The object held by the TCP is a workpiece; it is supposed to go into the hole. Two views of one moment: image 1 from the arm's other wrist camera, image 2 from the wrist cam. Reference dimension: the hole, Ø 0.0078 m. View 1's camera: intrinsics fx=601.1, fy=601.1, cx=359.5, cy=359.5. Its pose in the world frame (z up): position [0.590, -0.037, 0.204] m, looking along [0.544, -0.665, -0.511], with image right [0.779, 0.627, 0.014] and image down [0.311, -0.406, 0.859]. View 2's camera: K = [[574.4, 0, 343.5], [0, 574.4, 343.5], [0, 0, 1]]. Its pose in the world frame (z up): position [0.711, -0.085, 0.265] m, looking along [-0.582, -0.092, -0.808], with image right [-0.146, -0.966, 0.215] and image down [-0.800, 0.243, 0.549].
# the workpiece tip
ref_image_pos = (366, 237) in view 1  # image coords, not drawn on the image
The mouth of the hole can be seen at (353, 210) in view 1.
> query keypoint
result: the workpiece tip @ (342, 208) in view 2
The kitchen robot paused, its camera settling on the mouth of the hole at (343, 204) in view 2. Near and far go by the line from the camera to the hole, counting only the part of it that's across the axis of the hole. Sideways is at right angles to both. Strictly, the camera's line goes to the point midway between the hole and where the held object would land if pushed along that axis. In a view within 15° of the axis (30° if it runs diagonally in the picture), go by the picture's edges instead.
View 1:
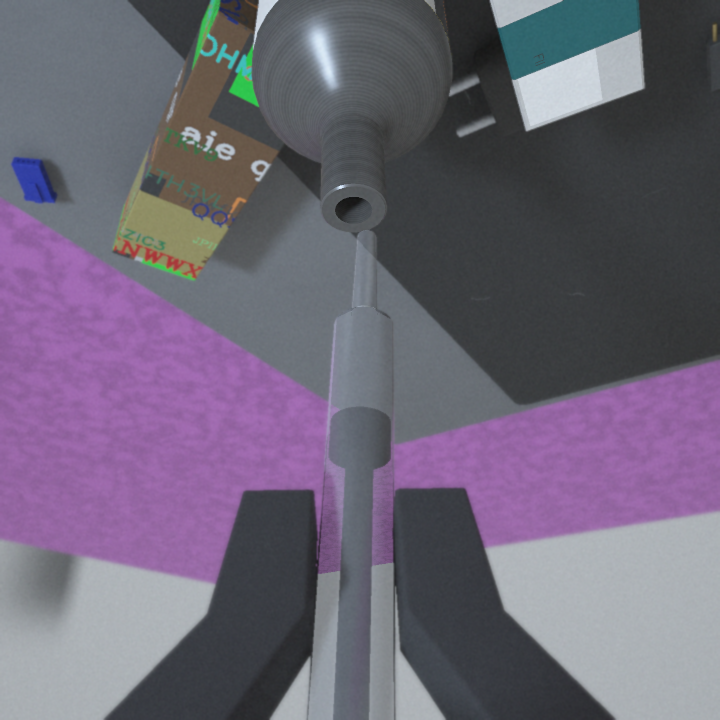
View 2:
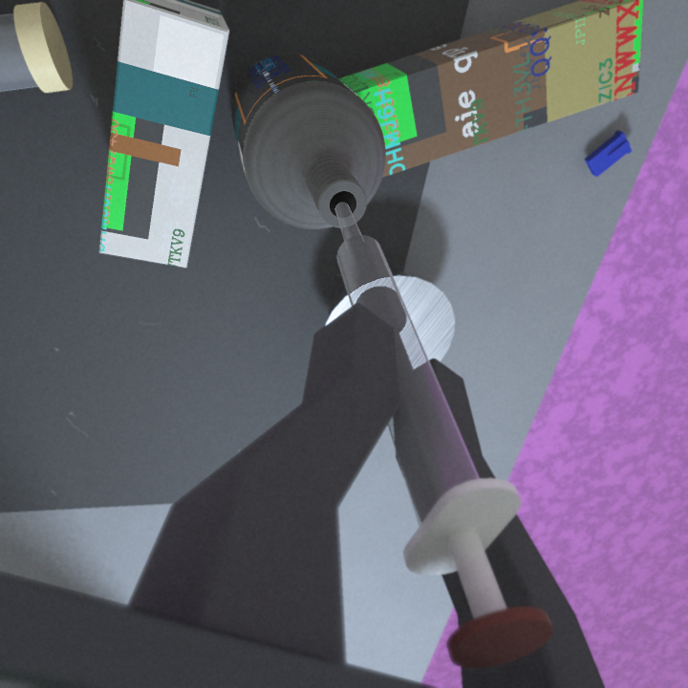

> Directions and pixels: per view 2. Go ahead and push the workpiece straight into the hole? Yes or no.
No. Tilt the workpiece's back end 5° to the right and 4° nearer to the camera, pivoting on its tip. Move the workpiece 2.5 mm further from the camera. Then push it straight in.
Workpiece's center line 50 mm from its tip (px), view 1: (359, 456)
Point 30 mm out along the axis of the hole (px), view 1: (355, 329)
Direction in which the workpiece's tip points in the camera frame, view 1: [0.03, -0.80, 0.60]
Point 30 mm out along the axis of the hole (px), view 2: (369, 248)
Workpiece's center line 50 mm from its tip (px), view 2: (383, 322)
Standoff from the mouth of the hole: 7.5 mm
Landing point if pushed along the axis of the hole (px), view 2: (336, 198)
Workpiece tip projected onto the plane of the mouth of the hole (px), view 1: (366, 210)

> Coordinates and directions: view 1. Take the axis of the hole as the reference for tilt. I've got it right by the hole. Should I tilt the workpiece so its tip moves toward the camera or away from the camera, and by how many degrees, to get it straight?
Tip toward the camera, 6°

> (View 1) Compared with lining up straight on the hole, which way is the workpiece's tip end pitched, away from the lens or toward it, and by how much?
Away from the lens, 6°

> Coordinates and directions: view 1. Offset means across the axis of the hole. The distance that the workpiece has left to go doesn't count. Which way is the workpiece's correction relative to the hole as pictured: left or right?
Left
